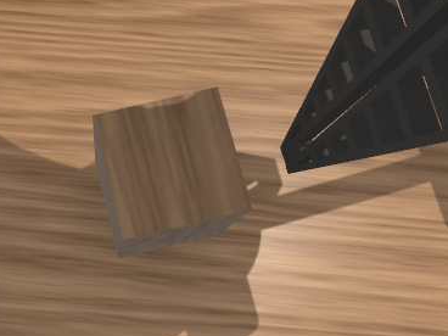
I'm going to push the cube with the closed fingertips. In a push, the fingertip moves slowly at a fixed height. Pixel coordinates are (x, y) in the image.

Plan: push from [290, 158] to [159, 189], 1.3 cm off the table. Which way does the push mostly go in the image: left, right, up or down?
left

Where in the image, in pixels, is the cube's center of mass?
[162, 182]

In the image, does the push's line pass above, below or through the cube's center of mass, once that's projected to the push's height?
Through it

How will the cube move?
It slides along with almost no turn.
